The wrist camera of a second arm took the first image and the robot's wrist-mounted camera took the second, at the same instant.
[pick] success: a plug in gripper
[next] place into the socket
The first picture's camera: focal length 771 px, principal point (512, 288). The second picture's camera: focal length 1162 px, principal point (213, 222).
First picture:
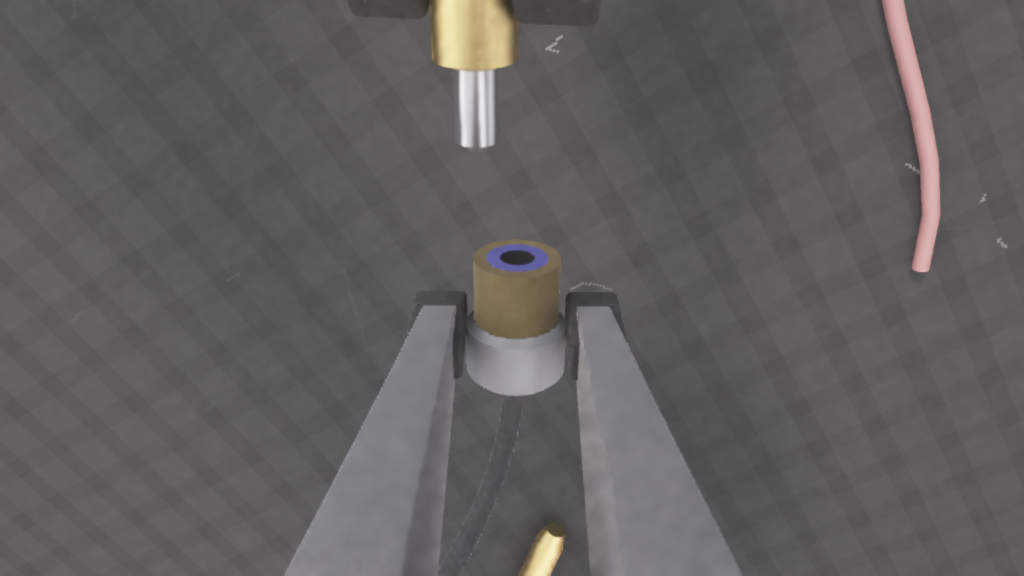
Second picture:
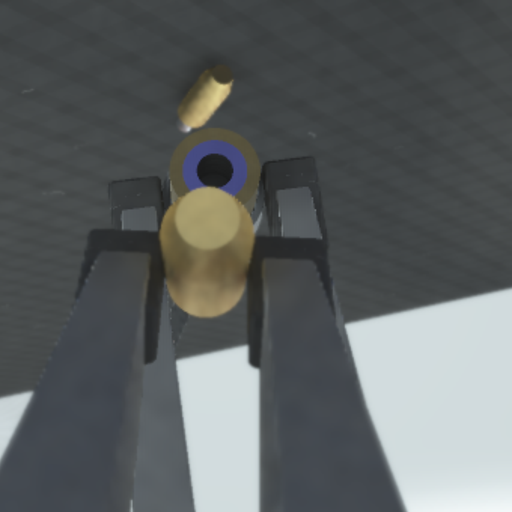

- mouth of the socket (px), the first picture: (517, 257)
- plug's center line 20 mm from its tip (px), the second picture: (206, 263)
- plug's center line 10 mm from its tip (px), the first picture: (475, 67)
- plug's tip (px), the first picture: (476, 146)
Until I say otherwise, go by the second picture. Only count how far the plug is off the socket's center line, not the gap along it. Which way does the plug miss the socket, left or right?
left
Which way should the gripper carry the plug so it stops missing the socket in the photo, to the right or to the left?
It should carry it to the right.
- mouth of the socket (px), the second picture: (214, 170)
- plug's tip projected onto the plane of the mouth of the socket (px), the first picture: (478, 337)
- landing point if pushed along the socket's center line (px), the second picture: (203, 331)
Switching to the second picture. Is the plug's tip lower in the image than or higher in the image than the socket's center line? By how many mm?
lower, 27.7 mm
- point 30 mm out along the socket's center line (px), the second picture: (218, 105)
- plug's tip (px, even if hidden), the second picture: (205, 293)
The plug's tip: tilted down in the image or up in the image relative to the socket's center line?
up
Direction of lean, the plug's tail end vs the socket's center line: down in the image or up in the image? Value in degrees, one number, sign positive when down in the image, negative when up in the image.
2
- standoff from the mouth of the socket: 28.7 mm
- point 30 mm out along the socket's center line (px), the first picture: (520, 86)
